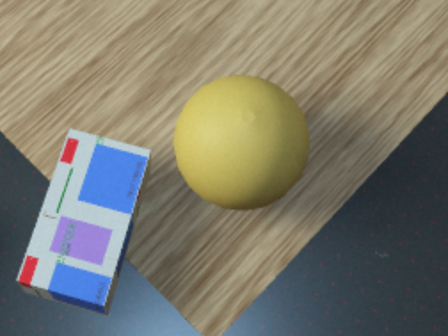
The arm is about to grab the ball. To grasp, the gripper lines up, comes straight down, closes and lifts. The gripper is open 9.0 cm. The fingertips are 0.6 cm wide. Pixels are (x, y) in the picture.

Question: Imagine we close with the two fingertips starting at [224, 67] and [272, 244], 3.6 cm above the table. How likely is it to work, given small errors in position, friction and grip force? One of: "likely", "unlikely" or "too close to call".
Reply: likely
